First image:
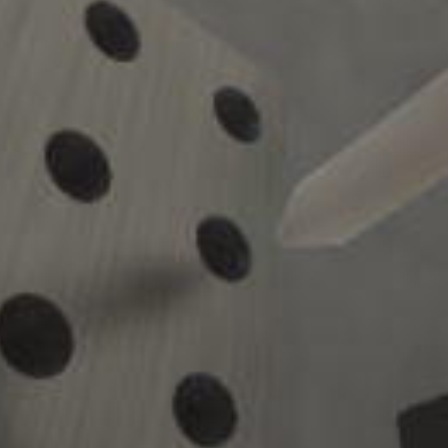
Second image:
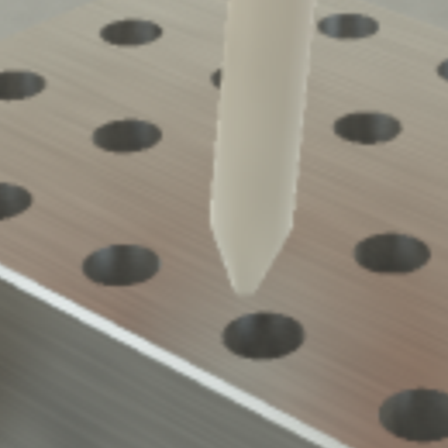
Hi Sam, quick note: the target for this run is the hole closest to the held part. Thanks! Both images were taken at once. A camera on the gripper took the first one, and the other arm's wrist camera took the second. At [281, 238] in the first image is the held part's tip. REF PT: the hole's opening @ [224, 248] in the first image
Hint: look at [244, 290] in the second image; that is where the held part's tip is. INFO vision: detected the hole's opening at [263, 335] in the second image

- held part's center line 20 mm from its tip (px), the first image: [352, 191]
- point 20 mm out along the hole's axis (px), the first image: [303, 210]
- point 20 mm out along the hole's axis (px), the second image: [262, 234]
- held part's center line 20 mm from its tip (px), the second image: [254, 179]
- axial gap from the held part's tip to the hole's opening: 10.8 mm
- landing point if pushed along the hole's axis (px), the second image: [245, 345]
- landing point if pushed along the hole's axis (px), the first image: [239, 257]

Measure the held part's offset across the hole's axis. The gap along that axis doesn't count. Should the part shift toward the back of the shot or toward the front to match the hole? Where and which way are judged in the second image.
Toward the back

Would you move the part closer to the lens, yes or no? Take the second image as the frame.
No

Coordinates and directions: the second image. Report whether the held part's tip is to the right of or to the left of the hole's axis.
left

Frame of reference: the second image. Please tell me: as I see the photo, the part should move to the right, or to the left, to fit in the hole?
To the right

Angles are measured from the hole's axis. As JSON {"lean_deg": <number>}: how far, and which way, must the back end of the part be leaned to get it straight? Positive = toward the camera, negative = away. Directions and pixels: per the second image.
{"lean_deg": 7}

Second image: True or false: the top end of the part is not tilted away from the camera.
False
